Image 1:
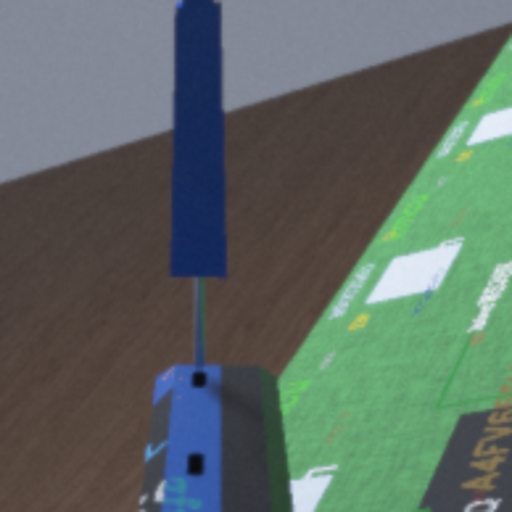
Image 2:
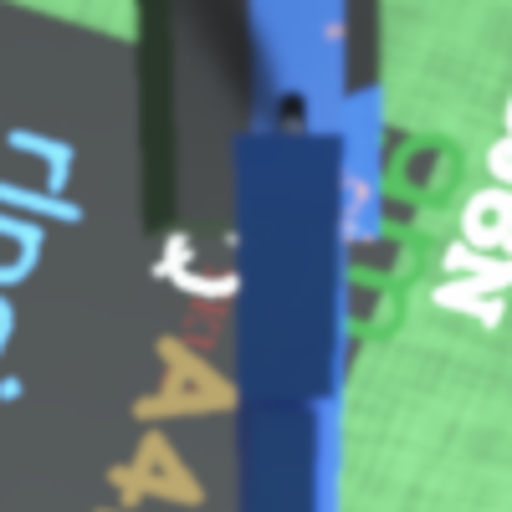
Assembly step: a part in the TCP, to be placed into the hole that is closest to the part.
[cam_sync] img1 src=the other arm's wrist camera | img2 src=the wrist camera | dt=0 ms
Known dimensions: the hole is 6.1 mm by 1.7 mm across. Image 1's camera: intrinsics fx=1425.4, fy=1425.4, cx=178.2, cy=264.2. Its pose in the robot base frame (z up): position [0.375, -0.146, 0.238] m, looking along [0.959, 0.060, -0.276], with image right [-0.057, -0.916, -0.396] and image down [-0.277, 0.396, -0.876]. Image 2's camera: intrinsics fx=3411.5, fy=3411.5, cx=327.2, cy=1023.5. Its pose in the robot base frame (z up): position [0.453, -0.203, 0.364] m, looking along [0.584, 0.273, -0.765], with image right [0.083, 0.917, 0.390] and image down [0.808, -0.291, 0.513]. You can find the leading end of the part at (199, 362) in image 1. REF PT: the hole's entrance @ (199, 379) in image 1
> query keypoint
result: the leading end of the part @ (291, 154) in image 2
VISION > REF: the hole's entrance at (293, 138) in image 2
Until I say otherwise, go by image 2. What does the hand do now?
It's lined up and straight, so push it straight in.
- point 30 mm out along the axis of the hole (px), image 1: (198, 121)
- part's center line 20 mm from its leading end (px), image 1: (199, 192)
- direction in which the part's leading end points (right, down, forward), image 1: [0.01, 0.97, 0.24]
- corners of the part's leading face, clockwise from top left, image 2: (283, 119), (300, 119), (300, 188), (283, 188)
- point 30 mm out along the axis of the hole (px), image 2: (288, 369)
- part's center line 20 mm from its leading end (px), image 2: (289, 305)
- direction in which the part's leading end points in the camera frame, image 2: [0.00, -0.62, 0.79]
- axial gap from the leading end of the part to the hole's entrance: 2.0 mm
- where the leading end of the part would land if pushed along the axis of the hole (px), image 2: (292, 140)
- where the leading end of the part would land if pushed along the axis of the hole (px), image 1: (199, 379)
